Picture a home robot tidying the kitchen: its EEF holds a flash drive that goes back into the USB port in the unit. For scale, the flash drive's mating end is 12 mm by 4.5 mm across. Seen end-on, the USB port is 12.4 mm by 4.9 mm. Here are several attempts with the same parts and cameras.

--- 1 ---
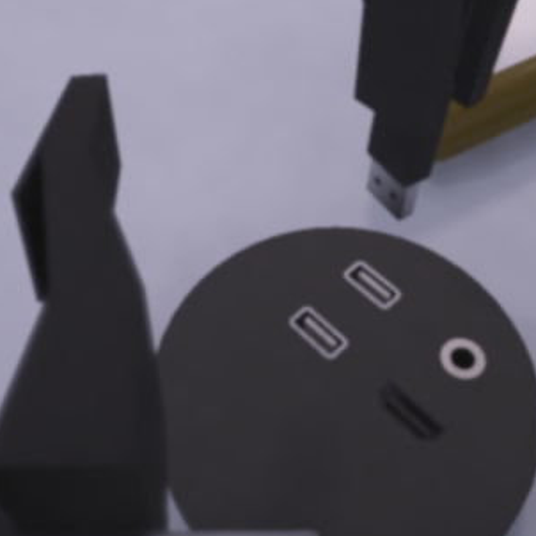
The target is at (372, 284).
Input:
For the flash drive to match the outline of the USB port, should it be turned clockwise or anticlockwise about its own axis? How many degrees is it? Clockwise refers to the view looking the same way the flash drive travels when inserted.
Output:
10 degrees anticlockwise
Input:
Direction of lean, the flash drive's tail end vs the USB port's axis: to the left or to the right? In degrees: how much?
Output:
4 degrees right
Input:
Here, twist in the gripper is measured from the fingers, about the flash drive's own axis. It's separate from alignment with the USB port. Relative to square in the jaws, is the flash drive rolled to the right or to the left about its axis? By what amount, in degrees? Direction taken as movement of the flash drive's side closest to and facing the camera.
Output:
10 degrees left
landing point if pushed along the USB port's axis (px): (381, 262)
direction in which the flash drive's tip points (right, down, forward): [-0.04, 0.74, 0.67]

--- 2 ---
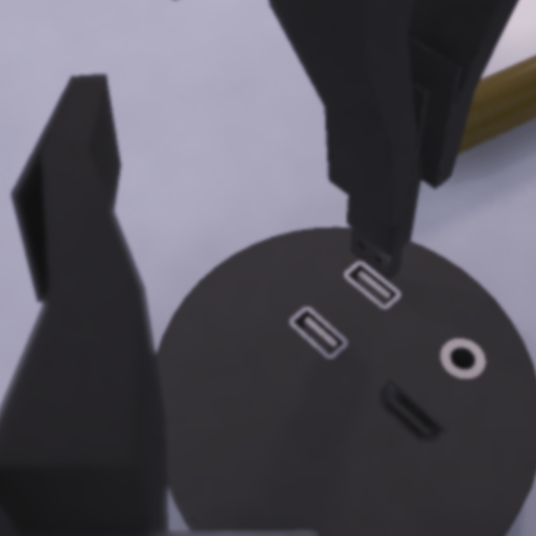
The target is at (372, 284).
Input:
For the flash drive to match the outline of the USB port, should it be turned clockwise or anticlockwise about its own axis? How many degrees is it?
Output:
0 degrees
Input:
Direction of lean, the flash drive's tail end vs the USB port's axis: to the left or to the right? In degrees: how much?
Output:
0 degrees
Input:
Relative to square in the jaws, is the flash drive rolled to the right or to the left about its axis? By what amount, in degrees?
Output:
0 degrees
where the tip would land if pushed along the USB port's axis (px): (372, 284)
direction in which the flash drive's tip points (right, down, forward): [0.05, 0.68, 0.73]

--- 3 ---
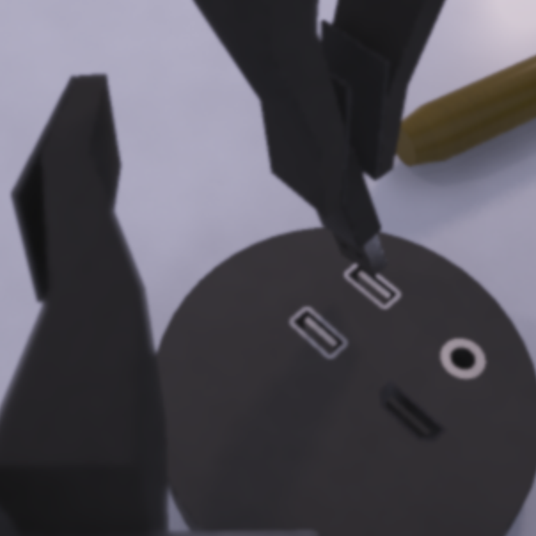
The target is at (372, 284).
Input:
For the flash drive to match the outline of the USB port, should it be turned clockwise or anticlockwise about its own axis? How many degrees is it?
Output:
2 degrees anticlockwise
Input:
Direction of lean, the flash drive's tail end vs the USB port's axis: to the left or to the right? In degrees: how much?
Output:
18 degrees left
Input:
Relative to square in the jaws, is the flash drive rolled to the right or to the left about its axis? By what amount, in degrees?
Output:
1 degree left
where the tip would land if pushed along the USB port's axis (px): (362, 279)
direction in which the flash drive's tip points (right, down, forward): [0.33, 0.73, 0.60]

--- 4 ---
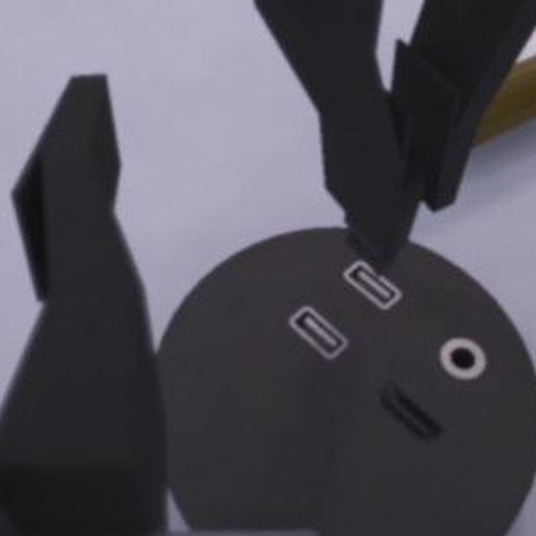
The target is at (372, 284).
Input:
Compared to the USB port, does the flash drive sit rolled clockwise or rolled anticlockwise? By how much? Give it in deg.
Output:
4 degrees clockwise
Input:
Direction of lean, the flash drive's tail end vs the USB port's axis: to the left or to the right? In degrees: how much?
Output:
4 degrees right
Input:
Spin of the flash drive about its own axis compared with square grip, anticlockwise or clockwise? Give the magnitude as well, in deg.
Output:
9 degrees anticlockwise
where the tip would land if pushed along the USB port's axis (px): (366, 278)
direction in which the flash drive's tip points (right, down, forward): [0.02, 0.55, 0.83]

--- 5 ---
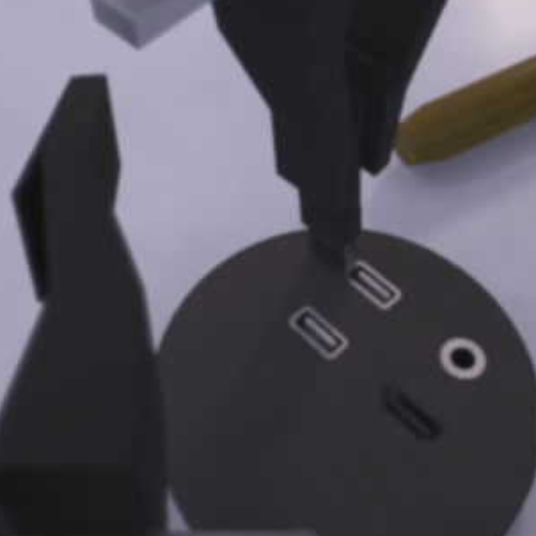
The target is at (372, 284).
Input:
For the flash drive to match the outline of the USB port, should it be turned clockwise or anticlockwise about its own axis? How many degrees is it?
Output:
4 degrees clockwise
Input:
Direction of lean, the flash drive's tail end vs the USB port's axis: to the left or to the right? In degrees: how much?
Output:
4 degrees left
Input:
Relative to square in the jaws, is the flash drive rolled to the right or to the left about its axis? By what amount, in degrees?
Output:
0 degrees
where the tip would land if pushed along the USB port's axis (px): (332, 262)
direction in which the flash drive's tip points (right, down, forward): [0.11, 0.77, 0.63]

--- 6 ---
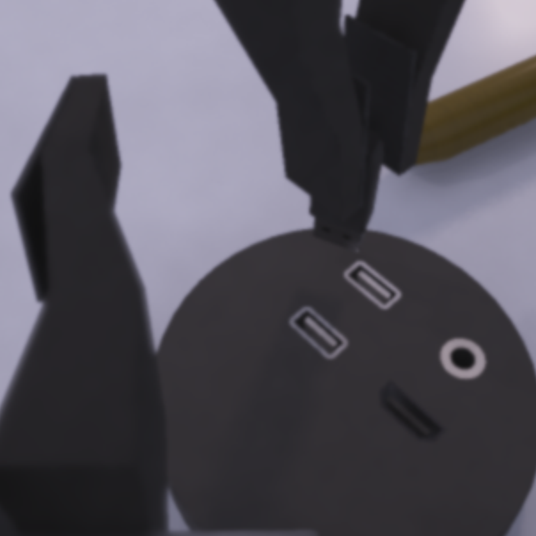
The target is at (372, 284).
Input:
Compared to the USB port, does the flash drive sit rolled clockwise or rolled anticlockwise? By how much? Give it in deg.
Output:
23 degrees anticlockwise
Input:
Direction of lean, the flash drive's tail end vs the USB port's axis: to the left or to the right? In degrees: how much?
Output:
2 degrees right
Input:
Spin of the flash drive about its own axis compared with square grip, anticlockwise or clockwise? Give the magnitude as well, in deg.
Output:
24 degrees anticlockwise
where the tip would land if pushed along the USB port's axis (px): (337, 254)
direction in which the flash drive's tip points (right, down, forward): [0.03, 0.59, 0.81]

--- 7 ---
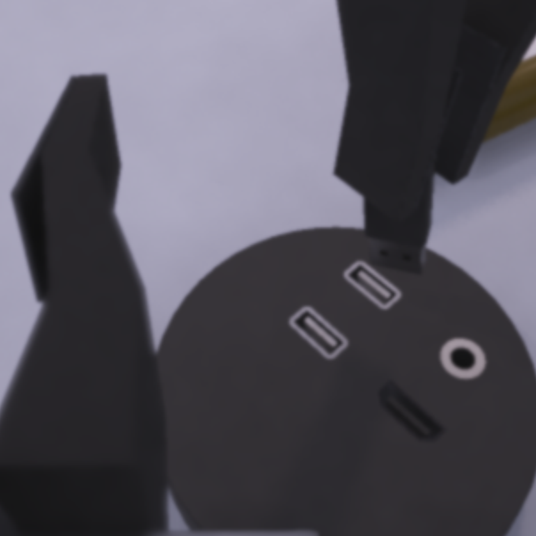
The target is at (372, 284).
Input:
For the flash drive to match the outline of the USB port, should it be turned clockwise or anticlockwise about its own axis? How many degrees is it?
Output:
28 degrees clockwise
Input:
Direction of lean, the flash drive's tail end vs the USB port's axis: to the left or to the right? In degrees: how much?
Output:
5 degrees left
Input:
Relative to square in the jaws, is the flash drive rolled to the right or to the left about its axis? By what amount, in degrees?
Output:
27 degrees right
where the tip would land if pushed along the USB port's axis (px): (393, 289)
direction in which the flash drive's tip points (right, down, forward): [0.12, 0.72, 0.69]
